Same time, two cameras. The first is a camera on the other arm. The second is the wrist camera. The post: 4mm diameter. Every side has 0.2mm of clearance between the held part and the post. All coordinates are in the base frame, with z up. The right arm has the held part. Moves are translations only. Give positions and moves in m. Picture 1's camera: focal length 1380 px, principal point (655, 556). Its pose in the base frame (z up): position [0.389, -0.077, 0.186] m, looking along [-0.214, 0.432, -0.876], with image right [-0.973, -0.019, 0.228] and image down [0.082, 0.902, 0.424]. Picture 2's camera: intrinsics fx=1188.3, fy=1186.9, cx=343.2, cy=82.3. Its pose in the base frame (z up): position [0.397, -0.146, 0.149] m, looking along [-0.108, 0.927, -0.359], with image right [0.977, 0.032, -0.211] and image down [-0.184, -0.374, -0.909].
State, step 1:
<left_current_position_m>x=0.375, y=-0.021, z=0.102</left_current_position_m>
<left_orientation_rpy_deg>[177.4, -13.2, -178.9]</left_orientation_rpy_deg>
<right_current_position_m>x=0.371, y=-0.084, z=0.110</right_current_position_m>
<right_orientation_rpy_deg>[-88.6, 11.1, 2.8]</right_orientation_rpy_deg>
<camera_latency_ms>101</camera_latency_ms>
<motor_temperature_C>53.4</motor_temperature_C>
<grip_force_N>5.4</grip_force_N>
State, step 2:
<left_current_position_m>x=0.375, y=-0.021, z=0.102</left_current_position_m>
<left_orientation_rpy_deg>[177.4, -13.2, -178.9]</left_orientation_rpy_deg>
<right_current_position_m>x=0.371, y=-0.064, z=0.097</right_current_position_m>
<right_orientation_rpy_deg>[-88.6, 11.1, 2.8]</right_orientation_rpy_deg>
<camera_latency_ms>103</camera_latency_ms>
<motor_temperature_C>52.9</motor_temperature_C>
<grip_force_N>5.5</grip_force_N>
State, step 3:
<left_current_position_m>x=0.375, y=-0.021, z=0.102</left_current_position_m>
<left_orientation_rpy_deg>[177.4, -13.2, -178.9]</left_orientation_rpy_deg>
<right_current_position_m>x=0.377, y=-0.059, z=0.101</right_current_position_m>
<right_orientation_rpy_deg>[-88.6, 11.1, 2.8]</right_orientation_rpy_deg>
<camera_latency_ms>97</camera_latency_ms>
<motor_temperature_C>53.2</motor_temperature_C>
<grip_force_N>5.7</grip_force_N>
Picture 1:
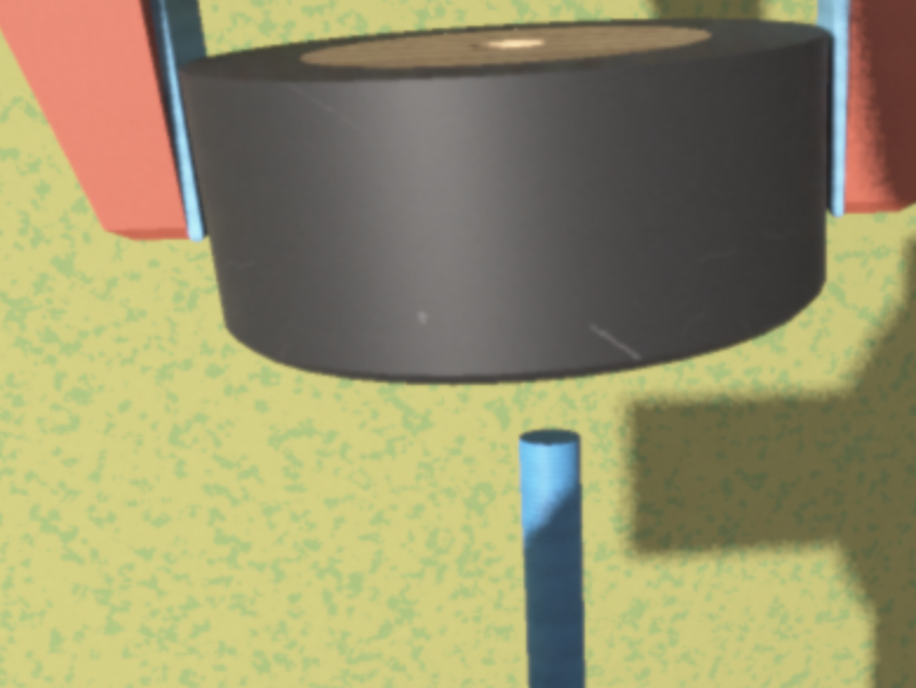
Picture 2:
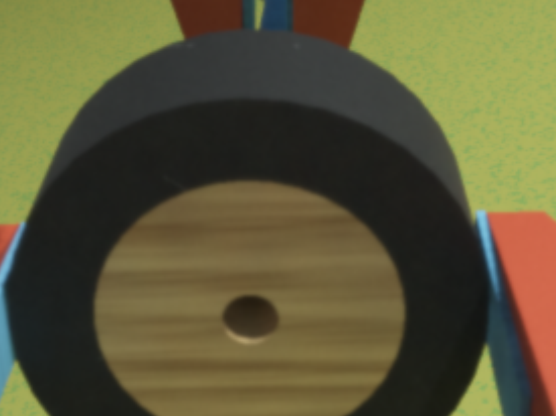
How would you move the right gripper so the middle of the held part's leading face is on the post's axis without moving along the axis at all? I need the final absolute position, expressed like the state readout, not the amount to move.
x=0.376, y=-0.059, z=0.101

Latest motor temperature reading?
53.2 C

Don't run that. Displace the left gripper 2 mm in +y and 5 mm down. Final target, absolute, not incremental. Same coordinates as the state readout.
x=0.375, y=-0.019, z=0.097
